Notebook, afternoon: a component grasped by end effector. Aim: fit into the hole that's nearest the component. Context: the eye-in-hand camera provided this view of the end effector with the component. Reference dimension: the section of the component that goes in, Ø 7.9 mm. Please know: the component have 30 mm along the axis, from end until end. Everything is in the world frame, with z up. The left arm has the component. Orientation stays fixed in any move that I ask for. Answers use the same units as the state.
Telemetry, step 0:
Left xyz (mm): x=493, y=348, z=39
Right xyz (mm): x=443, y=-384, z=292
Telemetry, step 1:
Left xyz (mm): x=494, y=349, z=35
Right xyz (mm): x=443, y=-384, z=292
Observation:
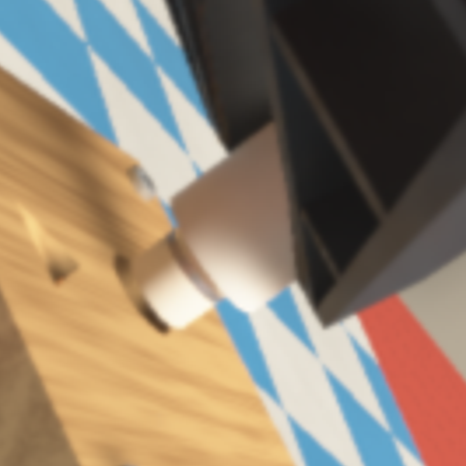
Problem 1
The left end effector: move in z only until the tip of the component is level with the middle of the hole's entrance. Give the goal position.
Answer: x=494, y=349, z=34
